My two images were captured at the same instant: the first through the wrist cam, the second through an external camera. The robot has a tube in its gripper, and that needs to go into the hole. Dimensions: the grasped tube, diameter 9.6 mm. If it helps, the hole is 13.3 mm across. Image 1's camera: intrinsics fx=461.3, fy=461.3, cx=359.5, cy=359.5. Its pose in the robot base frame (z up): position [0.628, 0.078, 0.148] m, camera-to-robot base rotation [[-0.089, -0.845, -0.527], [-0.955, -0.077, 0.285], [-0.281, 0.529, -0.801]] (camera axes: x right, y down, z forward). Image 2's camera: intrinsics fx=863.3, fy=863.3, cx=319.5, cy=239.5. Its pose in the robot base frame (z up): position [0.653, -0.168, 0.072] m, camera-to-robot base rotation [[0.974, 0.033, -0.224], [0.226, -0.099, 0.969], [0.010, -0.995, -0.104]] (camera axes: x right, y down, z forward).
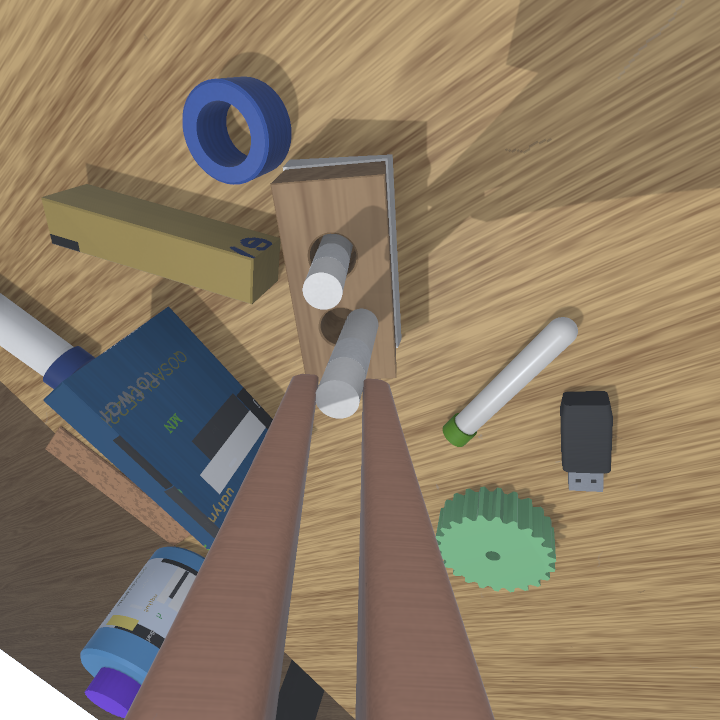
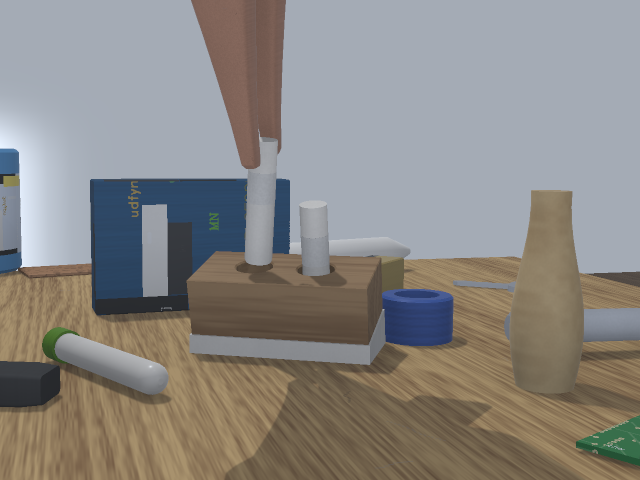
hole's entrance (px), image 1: (341, 328)
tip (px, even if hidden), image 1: (362, 322)
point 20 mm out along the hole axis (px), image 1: (335, 362)
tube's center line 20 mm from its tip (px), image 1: (352, 352)
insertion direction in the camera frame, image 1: [0.06, -0.53, 0.84]
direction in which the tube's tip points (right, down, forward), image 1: [0.13, -0.45, 0.88]
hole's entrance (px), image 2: (254, 266)
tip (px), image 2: (258, 261)
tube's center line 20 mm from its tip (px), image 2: (260, 205)
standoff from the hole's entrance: 4.5 mm
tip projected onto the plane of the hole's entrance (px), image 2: (259, 273)
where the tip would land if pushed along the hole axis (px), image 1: (363, 315)

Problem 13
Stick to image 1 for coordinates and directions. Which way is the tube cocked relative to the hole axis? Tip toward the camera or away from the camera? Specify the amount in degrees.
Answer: 4.2 degrees away

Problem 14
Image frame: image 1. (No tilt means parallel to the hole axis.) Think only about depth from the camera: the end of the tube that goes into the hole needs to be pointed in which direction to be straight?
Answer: Toward the camera

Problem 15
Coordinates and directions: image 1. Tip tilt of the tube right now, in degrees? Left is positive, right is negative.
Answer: -5.0°

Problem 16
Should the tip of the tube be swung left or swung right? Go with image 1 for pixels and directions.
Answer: It should be swung left.

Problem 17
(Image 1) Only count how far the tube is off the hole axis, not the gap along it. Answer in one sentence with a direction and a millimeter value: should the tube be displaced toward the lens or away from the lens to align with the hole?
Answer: It should be displaced 5.3 mm away from the lens.

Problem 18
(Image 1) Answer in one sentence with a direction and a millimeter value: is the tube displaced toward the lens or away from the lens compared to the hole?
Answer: It is displaced 5.3 mm toward the lens.
